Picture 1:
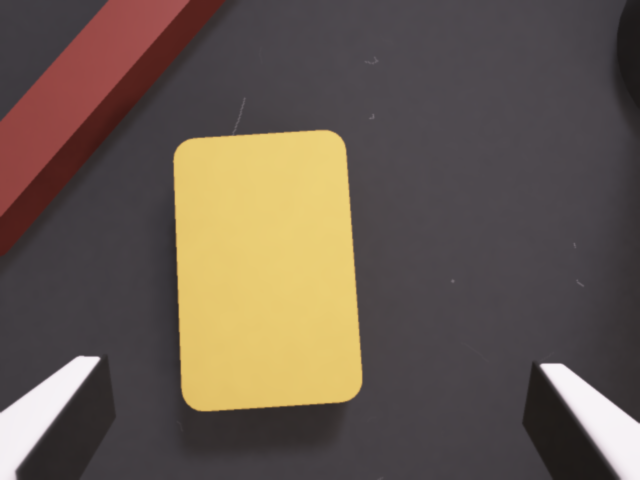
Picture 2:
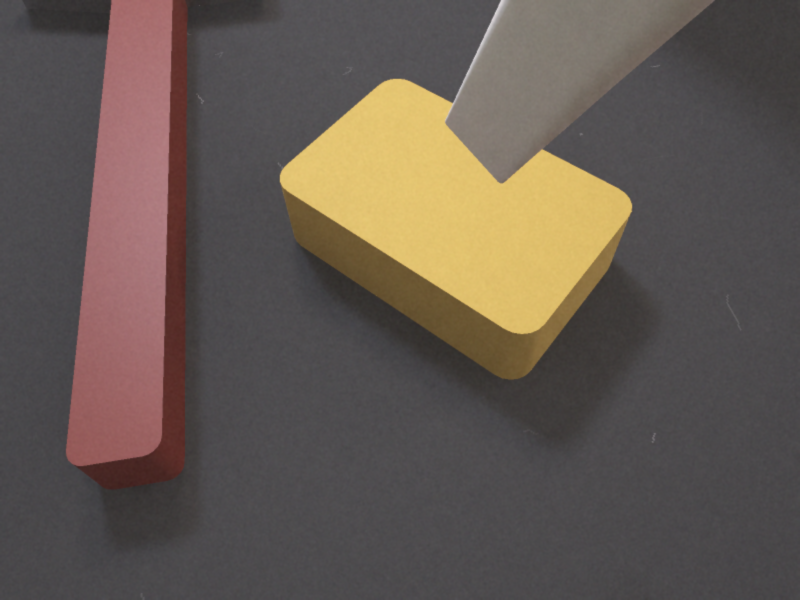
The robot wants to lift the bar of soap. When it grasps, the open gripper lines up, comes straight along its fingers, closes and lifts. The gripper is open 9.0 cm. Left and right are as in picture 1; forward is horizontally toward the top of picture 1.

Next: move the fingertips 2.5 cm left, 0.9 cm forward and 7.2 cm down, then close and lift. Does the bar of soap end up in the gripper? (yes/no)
yes

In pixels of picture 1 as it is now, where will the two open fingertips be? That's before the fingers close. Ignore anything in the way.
[123, 324] and [374, 328]

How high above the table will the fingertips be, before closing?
1.5 cm

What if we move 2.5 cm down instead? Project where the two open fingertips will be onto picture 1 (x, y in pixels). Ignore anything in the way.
[150, 369] and [488, 374]
